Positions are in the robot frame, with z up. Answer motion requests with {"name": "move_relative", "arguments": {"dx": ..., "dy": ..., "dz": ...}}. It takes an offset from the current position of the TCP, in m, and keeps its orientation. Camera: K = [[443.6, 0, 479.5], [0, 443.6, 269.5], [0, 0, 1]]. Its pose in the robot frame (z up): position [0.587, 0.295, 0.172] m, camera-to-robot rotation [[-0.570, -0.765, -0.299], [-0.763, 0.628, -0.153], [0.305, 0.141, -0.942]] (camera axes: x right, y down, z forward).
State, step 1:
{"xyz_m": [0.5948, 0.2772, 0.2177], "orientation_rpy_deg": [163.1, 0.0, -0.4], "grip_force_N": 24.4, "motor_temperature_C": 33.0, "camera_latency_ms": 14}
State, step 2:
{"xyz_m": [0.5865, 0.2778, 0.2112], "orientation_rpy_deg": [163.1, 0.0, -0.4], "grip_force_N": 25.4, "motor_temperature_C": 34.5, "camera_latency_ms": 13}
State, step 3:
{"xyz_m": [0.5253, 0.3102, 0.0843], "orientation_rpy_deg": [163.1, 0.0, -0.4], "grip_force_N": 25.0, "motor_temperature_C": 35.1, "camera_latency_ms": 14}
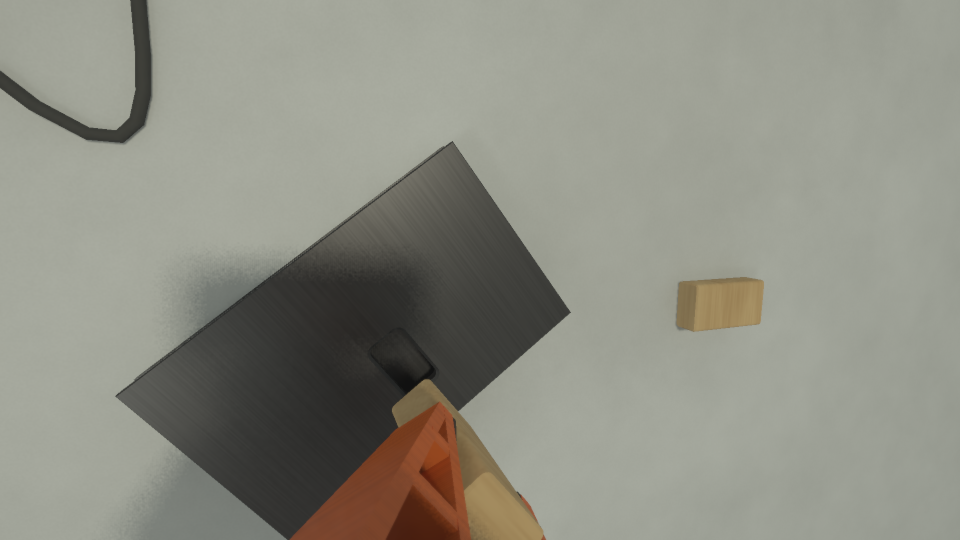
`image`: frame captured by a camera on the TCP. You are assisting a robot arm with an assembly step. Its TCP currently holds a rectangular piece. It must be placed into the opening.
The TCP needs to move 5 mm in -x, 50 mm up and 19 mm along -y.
{"name": "move_relative", "arguments": {"dx": -0.0050, "dy": -0.0190, "dz": 0.0500}}
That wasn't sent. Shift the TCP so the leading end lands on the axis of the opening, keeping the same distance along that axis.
{"name": "move_relative", "arguments": {"dx": 0.0007, "dy": 0.0010, "dz": 0.0000}}
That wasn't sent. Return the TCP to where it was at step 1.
{"name": "move_relative", "arguments": {"dx": 0.0695, "dy": -0.0330, "dz": 0.1334}}
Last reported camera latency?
14 ms
